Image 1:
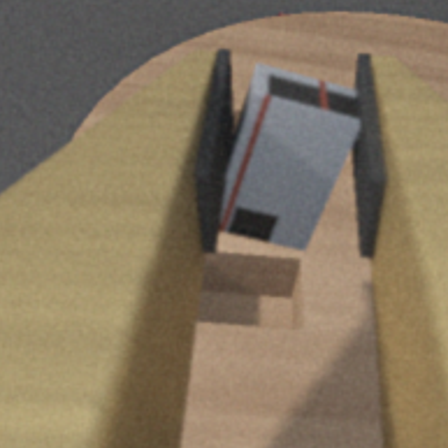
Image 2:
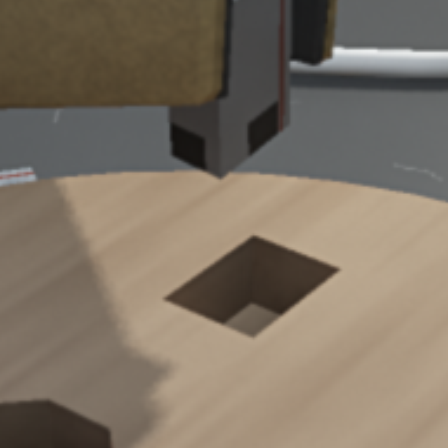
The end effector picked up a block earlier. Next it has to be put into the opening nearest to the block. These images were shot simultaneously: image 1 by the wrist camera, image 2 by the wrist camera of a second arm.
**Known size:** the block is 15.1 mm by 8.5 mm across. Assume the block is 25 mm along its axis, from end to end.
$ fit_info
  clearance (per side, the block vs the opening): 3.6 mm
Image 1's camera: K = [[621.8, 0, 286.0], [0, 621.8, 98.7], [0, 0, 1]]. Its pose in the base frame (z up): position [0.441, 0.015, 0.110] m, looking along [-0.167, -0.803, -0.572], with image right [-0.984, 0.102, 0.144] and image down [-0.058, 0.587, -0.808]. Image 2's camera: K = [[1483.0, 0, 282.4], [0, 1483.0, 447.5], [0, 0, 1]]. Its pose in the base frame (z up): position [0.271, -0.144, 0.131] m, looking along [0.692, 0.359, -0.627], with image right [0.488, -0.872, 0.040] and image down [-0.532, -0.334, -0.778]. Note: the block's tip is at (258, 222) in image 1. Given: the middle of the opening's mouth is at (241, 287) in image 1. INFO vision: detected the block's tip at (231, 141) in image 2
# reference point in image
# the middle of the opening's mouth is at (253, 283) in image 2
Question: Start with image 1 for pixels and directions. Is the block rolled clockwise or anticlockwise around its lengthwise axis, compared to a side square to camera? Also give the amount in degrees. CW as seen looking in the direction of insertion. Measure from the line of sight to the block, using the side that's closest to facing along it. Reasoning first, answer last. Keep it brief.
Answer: Across its bottom, its midline runs from (211, 211) to (304, 233)
Square to the camera, that would run from (213, 204) to (303, 239)
So it's rolled about 12° anticlockwise
=> anticlockwise, 12°
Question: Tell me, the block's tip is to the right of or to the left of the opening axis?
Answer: right
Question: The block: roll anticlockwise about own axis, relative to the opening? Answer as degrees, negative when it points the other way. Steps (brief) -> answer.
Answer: Across its bottom, its midline runs from (211, 211) to (304, 233)
Matched to the opening, that would run from (211, 212) to (304, 231)
So it's rolled about 2° clockwise
=> -2
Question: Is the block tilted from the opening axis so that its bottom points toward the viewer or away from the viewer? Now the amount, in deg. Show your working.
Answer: Bottom at (258, 222)
20 mm back along its center line: (297, 120)
If it were straight, that would be at (275, 122)
The difference has a component of 7.0 px away from the viewer
At about 4.29 px/mm, that's 7.0 / 4.29 = 1.6 mm
Its upper end leans asin(1.6 / 20) = 5° that way, so its bottom points toward the viewer
=> toward, 5°
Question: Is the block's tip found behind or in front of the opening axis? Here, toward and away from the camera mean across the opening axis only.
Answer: in front
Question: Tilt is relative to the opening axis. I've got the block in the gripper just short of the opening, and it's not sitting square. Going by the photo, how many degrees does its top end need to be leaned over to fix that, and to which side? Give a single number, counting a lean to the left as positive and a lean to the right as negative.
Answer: 9°
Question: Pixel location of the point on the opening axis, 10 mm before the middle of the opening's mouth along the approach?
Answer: (247, 250)
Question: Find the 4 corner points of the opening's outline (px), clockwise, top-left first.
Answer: (185, 248), (300, 258), (303, 330), (174, 320)
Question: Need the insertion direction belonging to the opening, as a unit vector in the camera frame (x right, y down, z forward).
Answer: [-0.14, 0.81, 0.57]
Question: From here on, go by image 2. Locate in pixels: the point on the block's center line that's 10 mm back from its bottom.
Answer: (229, 78)
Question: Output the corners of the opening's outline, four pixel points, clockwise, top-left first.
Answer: (161, 299), (253, 234), (341, 269), (253, 338)
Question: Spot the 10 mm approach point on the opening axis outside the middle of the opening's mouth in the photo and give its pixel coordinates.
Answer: (255, 222)
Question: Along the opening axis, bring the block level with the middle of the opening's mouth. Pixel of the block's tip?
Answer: (228, 276)
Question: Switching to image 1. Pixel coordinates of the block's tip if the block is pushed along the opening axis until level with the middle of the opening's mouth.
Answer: (244, 306)
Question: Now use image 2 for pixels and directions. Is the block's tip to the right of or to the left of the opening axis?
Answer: left
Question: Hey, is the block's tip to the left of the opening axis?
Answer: yes
